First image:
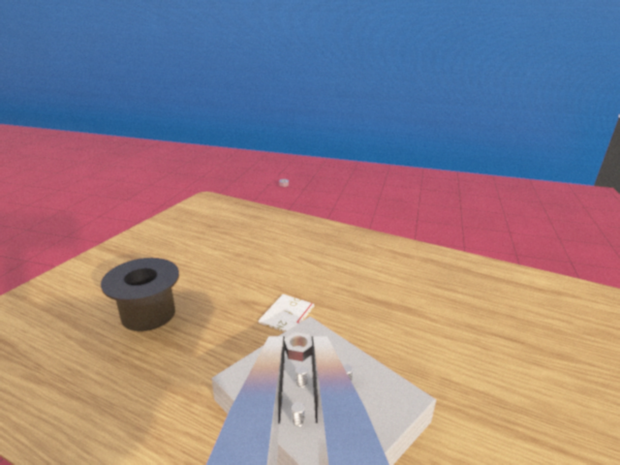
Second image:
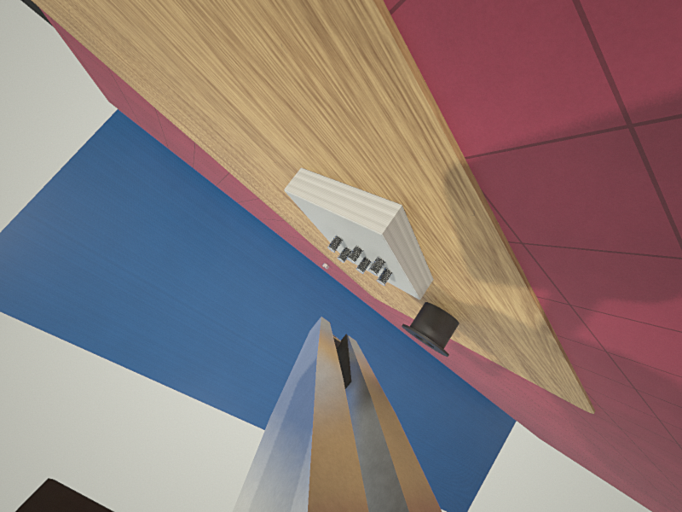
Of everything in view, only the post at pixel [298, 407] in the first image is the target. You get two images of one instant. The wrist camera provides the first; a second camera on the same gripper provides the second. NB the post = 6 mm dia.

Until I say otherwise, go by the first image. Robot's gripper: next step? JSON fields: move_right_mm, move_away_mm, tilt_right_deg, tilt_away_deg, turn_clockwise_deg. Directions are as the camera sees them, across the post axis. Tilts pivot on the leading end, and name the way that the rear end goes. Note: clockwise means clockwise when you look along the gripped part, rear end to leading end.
{"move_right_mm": 0.1, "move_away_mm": 7.0, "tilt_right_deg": 0, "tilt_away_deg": -1, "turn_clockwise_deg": 0}
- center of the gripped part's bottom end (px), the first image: (298, 352)
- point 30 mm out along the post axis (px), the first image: (298, 356)
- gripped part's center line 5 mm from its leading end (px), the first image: (298, 342)
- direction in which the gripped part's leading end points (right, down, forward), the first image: [-0.02, 0.88, 0.47]
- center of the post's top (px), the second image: (372, 272)
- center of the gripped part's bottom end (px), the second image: (333, 335)
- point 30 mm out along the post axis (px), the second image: (340, 319)
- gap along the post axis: 38.9 mm
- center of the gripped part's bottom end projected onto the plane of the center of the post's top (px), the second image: (376, 273)
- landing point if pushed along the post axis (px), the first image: (298, 420)
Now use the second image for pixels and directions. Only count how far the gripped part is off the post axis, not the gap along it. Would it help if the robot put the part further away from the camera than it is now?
Yes
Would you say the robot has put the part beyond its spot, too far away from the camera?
No
